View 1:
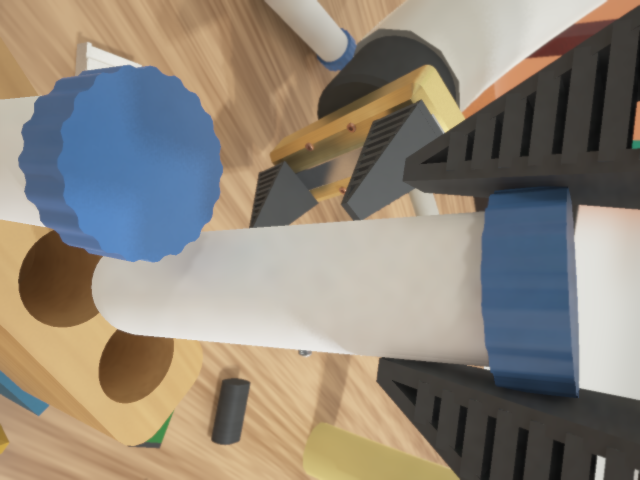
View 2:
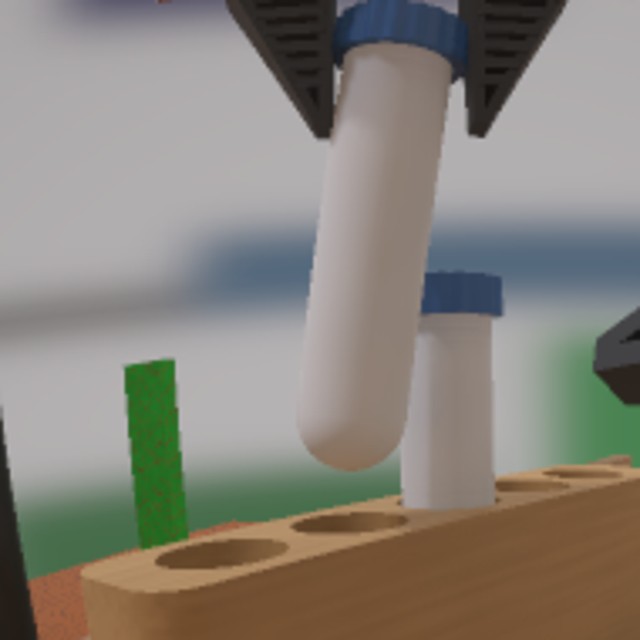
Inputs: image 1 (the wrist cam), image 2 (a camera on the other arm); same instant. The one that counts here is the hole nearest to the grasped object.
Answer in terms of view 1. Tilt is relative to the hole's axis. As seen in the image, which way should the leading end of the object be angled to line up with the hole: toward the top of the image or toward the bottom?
top
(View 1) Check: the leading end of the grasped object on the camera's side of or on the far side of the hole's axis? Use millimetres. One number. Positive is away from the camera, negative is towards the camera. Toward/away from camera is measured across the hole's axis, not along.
4
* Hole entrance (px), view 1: (73,276)
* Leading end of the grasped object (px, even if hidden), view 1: (115,284)
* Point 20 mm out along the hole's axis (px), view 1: (118,287)
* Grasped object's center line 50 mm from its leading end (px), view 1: (262,285)
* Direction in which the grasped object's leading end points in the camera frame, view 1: [-0.86, 0.04, 0.51]
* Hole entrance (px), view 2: (349,522)
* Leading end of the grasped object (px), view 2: (345,469)
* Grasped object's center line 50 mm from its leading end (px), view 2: (370,255)
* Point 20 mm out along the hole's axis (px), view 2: (345,439)
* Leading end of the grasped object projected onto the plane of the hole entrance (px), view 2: (348,525)
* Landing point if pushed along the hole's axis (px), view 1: (87,277)
